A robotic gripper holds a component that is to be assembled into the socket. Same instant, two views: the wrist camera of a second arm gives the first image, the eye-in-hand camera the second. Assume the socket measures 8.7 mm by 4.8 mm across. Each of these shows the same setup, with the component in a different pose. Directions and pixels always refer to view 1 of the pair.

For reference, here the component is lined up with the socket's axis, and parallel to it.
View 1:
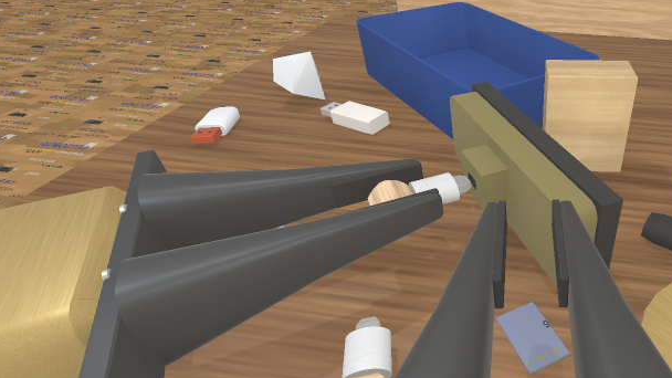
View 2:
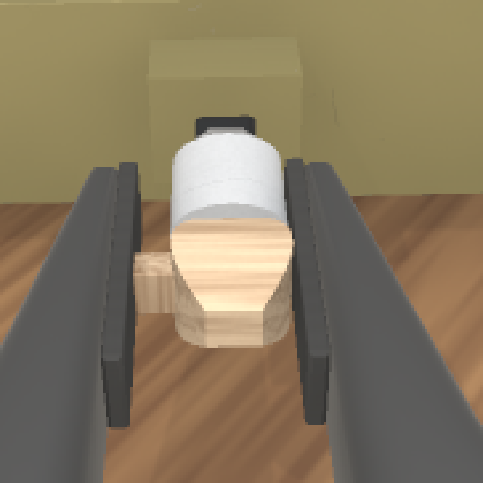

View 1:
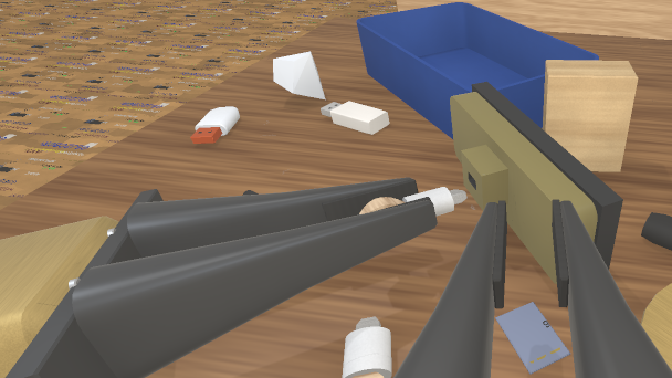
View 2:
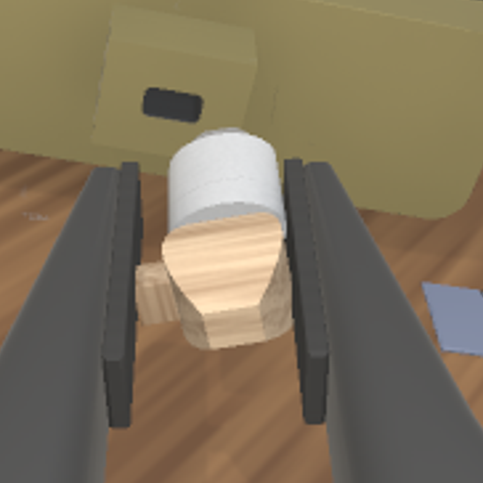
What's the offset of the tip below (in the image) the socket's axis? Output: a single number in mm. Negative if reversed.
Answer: 4.5

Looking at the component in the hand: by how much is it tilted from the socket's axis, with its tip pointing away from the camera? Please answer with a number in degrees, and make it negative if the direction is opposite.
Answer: 1

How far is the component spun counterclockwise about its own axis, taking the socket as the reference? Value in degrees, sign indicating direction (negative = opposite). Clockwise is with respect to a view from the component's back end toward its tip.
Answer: 22
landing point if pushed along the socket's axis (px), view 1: (478, 190)

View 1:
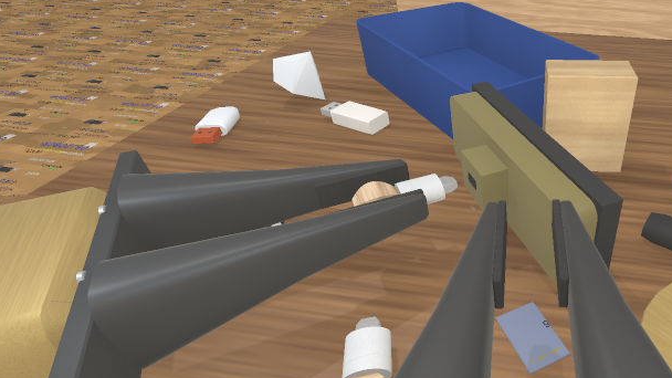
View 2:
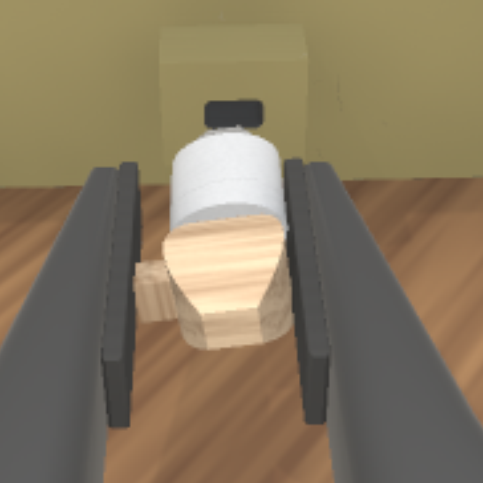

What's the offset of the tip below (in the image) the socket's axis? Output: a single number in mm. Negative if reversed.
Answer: -1.4

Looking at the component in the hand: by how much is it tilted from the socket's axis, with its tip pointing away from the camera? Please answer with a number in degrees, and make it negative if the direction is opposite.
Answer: 0

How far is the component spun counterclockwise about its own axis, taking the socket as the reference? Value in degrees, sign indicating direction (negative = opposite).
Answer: 8
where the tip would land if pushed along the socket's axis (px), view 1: (470, 177)

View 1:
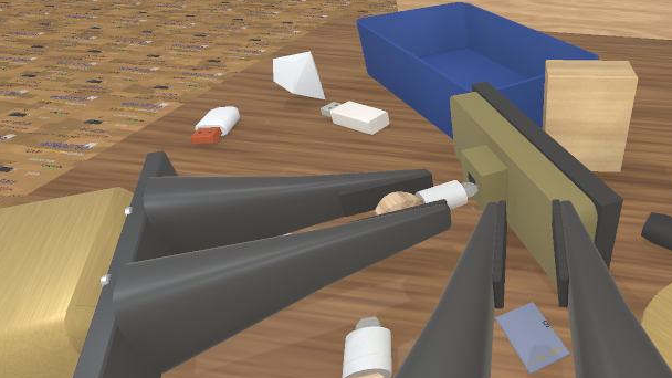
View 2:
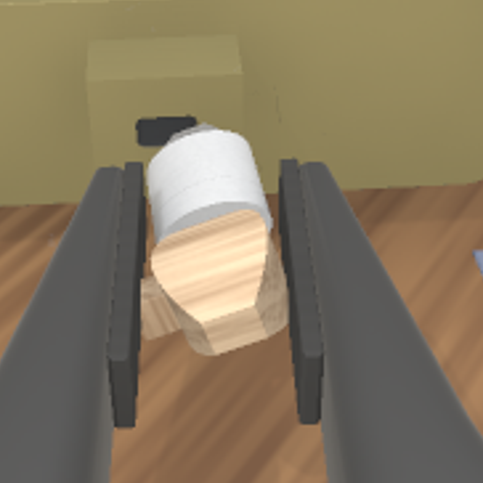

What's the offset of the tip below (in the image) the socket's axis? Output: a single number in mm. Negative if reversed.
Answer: 2.8

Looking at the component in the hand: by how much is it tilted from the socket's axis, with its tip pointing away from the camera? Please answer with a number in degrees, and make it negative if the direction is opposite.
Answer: 3

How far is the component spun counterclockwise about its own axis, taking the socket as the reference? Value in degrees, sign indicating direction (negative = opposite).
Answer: 17
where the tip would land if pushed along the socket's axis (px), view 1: (475, 186)

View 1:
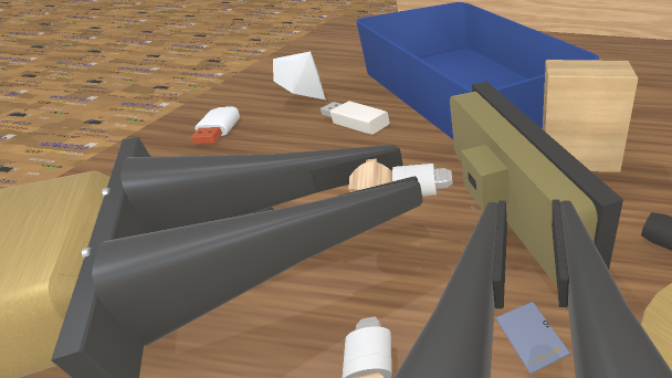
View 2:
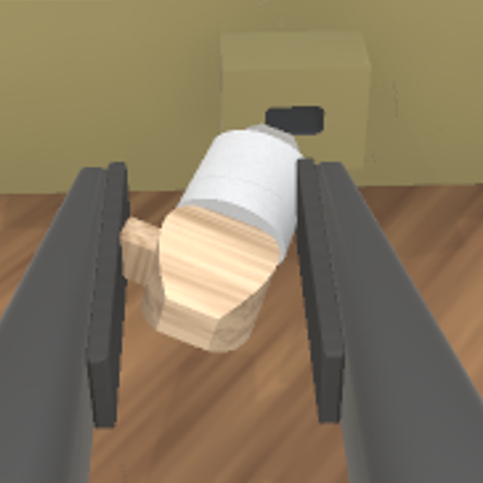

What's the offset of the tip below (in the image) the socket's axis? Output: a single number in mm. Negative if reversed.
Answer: -3.7

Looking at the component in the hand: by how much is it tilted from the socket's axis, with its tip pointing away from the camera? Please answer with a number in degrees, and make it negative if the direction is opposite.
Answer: -15

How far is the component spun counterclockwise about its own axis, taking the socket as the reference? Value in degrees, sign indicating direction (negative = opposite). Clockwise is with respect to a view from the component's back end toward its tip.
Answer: -15
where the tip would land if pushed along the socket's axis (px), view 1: (468, 172)
